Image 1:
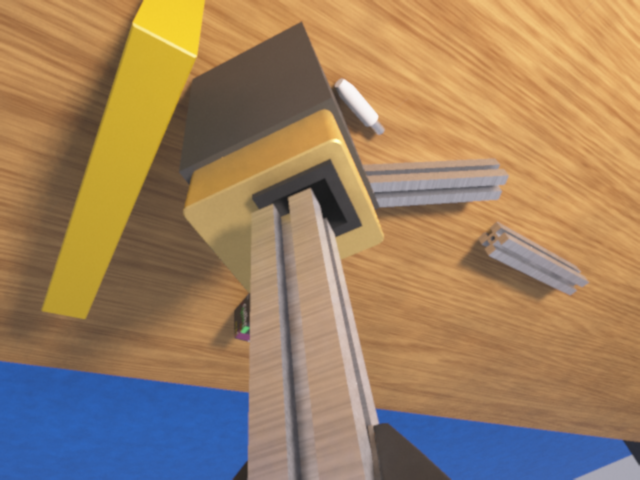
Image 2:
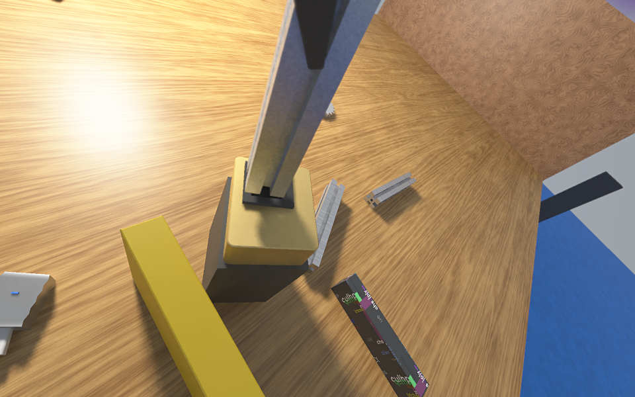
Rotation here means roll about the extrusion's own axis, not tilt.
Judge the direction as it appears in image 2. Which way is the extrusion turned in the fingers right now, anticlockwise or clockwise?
anticlockwise

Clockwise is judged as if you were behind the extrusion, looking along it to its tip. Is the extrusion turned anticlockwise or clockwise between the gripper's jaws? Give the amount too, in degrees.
anticlockwise, 5 degrees

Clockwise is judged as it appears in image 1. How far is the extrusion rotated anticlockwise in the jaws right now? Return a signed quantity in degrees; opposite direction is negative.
5
